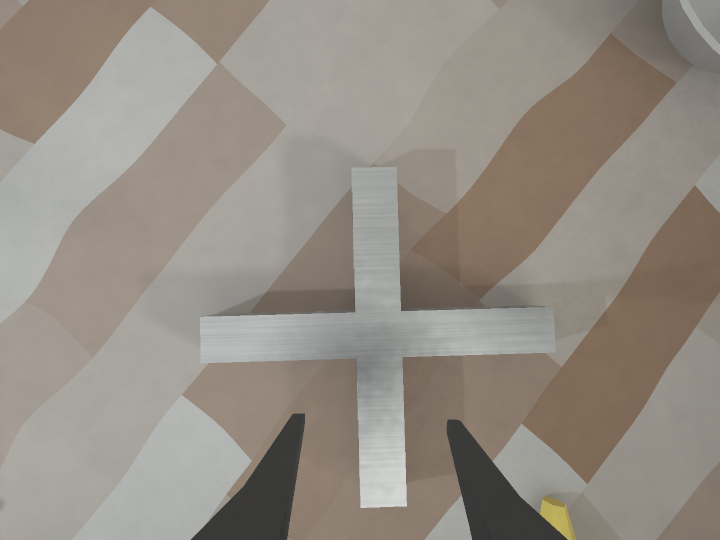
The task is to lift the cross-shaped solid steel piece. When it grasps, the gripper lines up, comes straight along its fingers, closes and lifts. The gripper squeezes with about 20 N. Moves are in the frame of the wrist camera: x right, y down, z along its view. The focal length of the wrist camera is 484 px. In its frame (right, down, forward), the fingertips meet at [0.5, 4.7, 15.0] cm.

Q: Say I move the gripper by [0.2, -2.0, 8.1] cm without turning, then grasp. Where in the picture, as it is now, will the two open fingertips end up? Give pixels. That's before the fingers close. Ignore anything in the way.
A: [327, 324] and [419, 328]

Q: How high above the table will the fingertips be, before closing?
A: 0.6 cm

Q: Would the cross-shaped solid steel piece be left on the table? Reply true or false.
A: true

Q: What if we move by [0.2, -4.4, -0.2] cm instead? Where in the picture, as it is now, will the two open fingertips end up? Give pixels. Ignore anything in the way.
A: [310, 275] and [454, 282]

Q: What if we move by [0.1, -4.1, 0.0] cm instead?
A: [306, 285] and [448, 292]

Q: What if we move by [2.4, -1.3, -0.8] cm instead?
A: [385, 381] and [534, 387]

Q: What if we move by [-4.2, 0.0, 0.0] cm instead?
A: [168, 418] and [311, 424]

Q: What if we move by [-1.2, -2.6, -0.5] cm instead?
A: [262, 337] and [409, 343]

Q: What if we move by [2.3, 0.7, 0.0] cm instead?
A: [379, 443] and [521, 448]

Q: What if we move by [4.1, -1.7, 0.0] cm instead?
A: [436, 362] and [577, 368]

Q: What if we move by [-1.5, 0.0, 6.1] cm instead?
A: [286, 375] and [387, 379]
